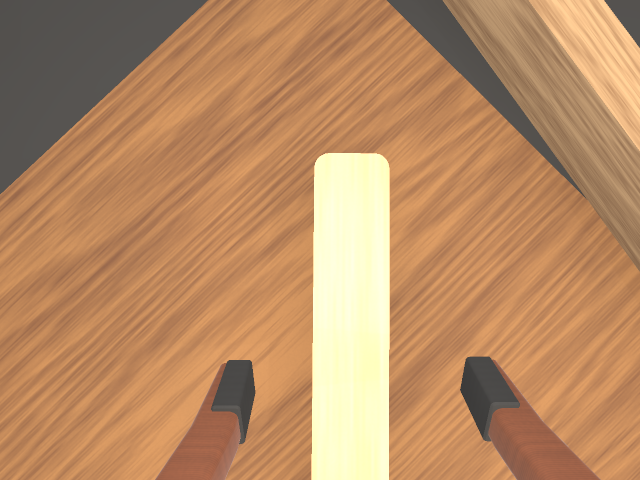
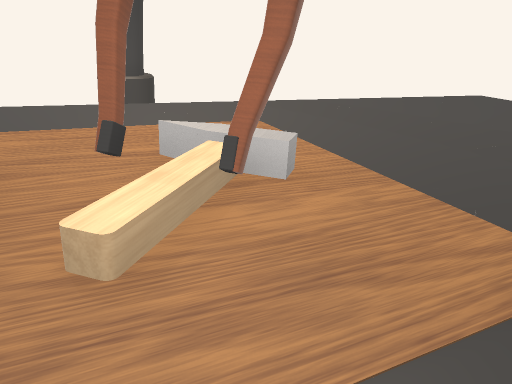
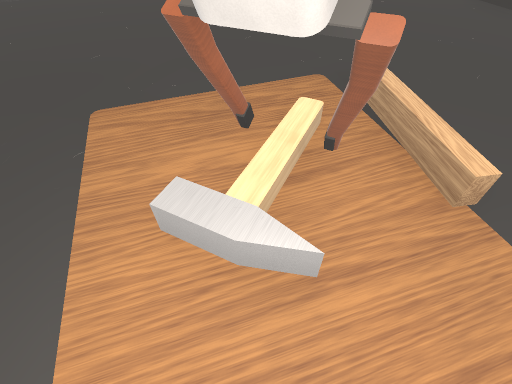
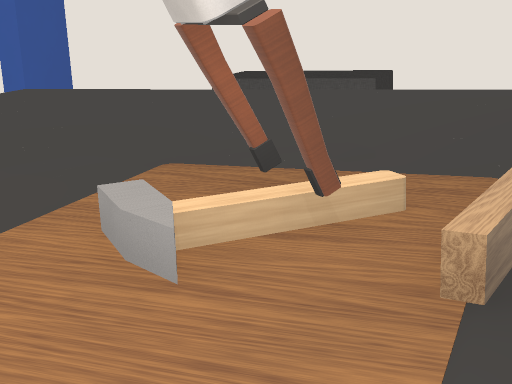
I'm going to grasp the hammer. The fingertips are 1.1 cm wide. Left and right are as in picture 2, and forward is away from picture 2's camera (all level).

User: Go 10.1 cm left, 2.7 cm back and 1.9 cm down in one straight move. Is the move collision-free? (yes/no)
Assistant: no
